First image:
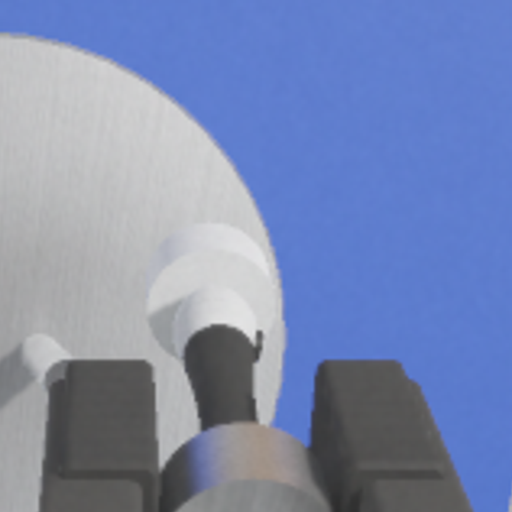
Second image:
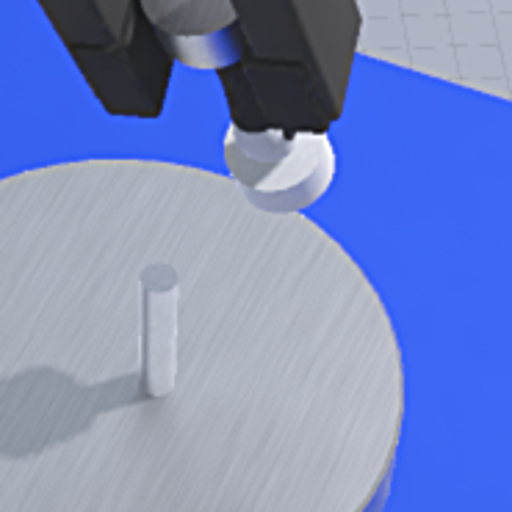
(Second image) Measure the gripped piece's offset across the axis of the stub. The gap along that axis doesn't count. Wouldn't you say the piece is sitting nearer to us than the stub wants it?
No
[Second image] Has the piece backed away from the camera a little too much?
Yes
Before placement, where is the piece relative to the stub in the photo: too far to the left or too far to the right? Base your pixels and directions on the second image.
It's too far to the right.
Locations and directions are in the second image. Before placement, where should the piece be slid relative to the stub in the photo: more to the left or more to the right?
It should be slid more to the left.
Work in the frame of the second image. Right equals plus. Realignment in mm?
-18.9 mm
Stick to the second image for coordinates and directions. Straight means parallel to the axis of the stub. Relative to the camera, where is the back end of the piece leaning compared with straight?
Toward the camera
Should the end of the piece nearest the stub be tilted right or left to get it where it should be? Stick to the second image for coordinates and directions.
left
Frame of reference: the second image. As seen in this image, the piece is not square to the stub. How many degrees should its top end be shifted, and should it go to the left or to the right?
14 degrees, to the right
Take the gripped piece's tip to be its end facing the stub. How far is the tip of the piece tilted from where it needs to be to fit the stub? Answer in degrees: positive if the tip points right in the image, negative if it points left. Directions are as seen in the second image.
+14°
